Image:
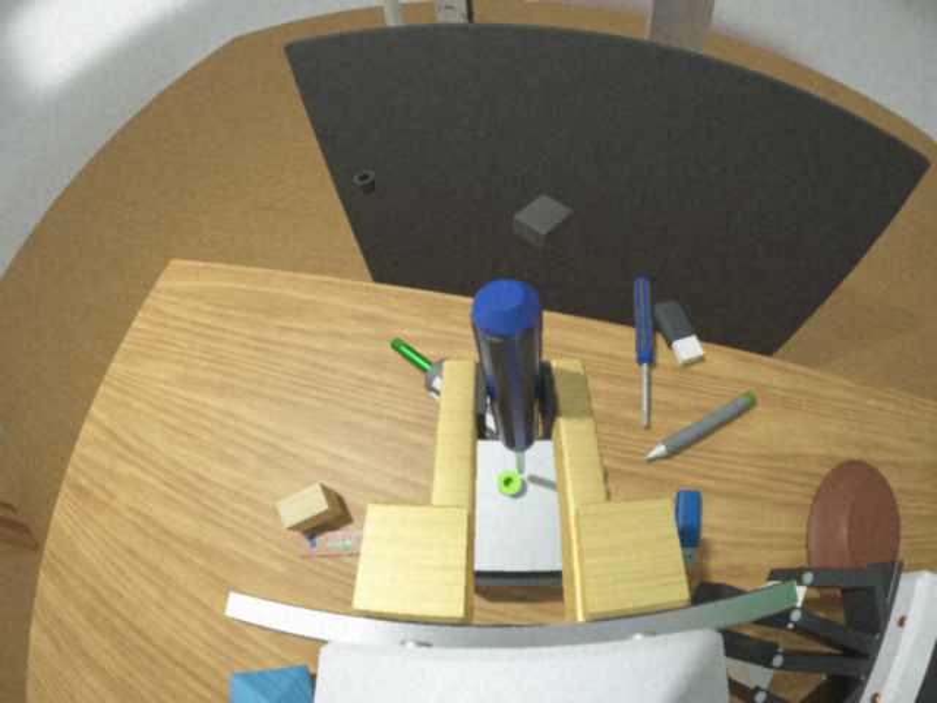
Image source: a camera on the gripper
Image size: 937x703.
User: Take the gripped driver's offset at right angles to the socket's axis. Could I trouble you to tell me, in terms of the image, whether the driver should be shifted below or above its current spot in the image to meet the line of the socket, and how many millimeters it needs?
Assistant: Below, 4.8 mm
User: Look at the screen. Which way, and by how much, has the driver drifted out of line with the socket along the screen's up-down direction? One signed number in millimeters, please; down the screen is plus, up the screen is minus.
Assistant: -4.8 mm
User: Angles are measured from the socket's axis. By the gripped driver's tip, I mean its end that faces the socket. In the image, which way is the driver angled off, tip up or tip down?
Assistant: Tip down
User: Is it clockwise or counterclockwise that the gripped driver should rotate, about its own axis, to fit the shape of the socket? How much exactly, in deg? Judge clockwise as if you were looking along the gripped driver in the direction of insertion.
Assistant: Hard to tell from this view: probably between 31 degrees clockwise and 5 degrees counterclockwise. A closer look or another angle would help.
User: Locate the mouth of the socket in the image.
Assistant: [508, 482]
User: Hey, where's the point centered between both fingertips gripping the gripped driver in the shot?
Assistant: [513, 375]
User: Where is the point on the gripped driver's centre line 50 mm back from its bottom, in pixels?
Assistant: [518, 434]
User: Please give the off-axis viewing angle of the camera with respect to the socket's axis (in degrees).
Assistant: 10 degrees
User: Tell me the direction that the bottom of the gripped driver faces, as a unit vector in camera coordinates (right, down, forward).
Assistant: [0.14, 0.51, 0.85]
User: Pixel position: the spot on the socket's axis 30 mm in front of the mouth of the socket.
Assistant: [510, 468]
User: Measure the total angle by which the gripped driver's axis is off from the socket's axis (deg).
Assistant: 4 degrees
